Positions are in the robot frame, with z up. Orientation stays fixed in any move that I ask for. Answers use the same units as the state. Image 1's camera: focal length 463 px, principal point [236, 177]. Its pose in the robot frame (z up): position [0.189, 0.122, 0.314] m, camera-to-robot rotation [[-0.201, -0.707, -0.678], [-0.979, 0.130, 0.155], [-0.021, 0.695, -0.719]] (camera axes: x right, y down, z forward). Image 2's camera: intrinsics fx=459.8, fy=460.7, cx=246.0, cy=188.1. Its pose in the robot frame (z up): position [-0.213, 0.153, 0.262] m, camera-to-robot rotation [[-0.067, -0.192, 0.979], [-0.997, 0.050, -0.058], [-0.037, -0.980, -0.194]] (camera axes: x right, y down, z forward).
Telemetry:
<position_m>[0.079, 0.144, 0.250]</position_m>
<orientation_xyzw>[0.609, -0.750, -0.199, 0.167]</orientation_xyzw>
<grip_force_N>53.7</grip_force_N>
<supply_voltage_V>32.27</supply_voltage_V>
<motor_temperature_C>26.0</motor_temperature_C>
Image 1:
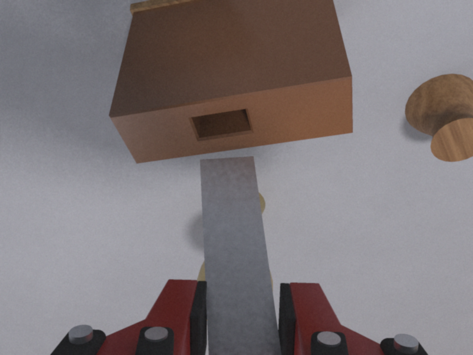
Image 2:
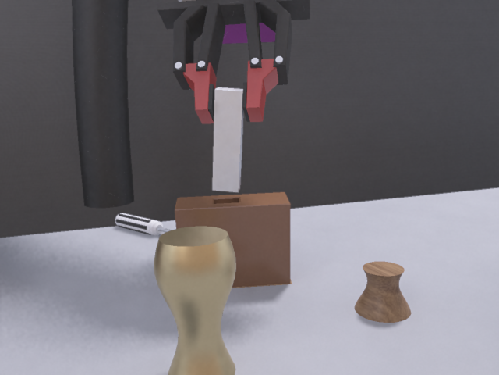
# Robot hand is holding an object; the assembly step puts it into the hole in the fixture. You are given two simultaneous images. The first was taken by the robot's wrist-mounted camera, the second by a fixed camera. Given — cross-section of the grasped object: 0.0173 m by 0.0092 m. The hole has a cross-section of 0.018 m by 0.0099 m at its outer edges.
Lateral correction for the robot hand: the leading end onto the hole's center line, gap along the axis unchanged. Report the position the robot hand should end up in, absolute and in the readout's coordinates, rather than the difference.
[0.087, 0.144, 0.251]
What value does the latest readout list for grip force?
53.7 N
